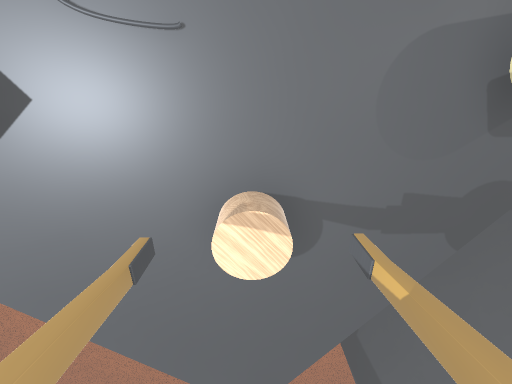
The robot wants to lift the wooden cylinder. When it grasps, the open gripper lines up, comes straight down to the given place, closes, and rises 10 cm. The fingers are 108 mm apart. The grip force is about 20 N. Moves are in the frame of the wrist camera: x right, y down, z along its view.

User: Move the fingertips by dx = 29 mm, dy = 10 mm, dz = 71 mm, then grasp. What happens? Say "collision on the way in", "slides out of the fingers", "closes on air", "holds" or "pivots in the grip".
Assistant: collision on the way in
